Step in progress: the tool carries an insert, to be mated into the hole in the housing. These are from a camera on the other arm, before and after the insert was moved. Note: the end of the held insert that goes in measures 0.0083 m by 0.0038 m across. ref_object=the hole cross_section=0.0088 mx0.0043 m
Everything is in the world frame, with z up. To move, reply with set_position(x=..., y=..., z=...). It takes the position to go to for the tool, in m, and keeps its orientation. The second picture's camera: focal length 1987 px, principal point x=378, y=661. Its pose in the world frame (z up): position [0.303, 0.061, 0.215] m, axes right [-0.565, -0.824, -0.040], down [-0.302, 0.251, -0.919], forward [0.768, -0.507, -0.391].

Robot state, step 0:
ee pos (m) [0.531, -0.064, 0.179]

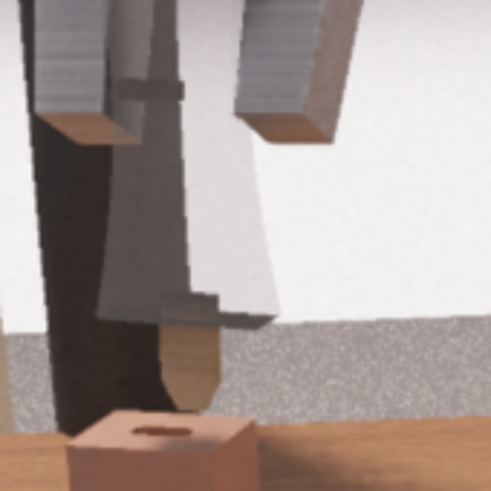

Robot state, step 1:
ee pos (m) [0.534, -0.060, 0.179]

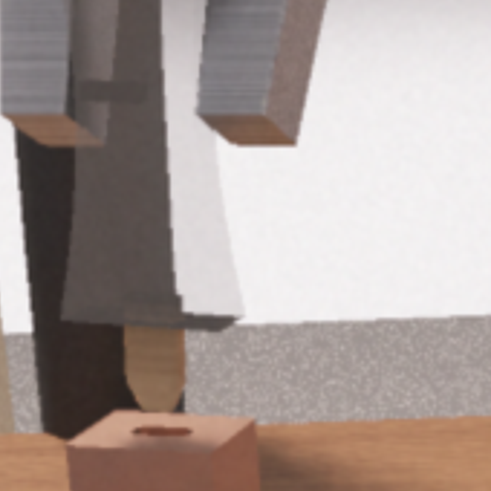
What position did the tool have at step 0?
[0.531, -0.064, 0.179]
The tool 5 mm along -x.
set_position(x=0.529, y=-0.060, z=0.179)
